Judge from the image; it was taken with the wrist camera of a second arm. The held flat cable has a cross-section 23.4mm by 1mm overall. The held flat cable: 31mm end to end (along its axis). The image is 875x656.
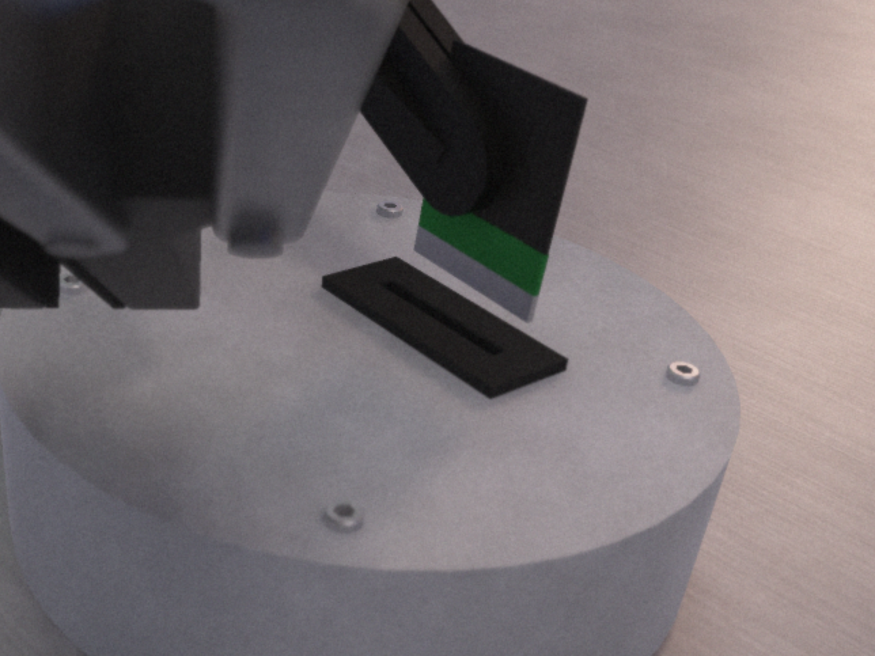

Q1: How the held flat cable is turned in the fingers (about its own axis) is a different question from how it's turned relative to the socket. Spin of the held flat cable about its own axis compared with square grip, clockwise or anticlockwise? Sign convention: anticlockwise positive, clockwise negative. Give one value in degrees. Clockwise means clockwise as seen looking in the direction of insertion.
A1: 0.0
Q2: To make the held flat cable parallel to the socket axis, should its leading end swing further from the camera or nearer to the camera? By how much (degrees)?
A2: 0.4 deg nearer
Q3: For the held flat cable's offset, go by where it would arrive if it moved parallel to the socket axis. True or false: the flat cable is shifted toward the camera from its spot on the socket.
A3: True
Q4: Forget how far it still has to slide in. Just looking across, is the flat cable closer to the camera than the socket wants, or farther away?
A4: closer
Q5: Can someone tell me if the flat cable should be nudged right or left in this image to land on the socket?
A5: It should be nudged left.
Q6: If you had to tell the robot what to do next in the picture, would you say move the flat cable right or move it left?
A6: I'd say move it left.
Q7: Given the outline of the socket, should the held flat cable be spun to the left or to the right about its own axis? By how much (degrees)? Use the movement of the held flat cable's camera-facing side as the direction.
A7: 0.0 deg
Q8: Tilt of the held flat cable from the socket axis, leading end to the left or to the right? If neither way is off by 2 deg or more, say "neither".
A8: left
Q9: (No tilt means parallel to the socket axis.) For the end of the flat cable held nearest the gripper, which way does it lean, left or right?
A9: right
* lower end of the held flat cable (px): (470, 284)
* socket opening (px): (439, 315)
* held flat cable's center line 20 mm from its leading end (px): (499, 148)
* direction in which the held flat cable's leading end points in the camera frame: [-0.13, 0.82, 0.56]
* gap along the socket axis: 7.3 mm
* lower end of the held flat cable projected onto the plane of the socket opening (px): (462, 329)
